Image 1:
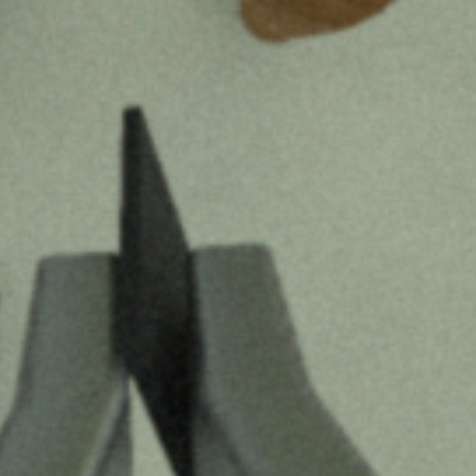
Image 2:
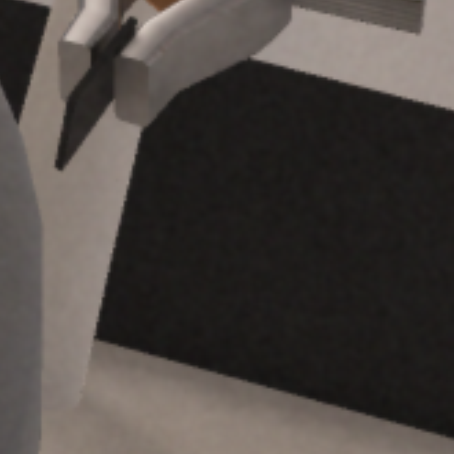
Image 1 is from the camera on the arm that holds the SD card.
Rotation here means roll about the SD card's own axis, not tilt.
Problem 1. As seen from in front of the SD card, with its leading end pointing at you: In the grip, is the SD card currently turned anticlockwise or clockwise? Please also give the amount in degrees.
Clockwise, 13°
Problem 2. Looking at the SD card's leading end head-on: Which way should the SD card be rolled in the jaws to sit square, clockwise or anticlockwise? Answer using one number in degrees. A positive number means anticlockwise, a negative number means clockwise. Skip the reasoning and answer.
13
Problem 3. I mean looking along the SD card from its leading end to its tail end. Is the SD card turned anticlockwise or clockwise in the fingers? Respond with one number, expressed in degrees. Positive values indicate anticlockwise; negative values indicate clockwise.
-13
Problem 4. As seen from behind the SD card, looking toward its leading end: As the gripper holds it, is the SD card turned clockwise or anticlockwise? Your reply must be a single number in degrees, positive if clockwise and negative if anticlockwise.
-13
